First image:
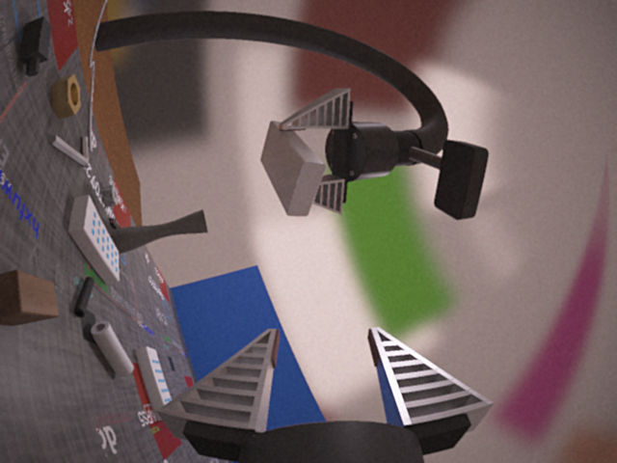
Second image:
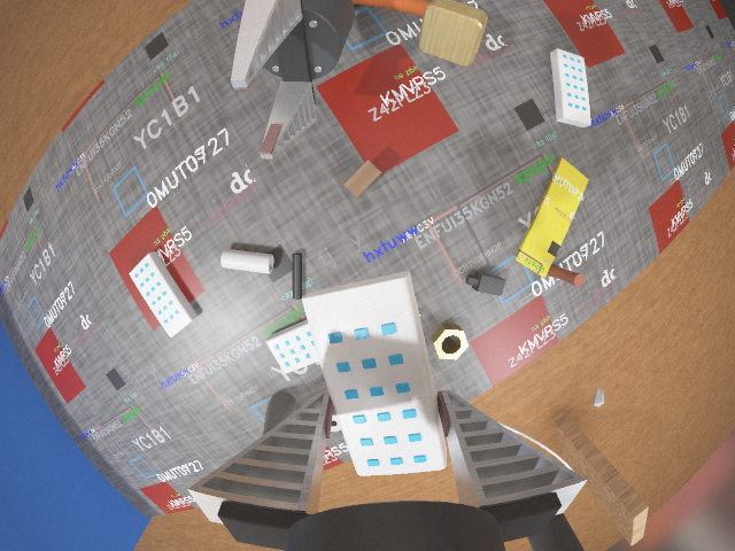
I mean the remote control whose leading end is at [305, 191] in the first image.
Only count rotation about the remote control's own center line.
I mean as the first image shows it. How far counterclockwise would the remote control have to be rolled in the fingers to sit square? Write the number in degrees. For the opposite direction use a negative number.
11.4
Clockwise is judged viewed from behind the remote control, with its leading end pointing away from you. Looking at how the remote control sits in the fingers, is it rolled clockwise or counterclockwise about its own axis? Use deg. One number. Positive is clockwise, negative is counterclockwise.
-11.4
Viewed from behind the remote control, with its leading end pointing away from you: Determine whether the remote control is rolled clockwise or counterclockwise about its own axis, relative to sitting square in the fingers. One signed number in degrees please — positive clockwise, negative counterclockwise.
-11.4
